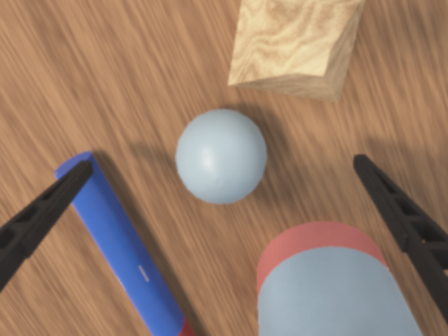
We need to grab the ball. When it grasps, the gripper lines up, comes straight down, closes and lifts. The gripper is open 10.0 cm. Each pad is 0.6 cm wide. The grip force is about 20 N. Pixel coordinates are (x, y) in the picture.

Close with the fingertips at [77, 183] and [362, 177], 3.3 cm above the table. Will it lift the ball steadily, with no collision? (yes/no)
no
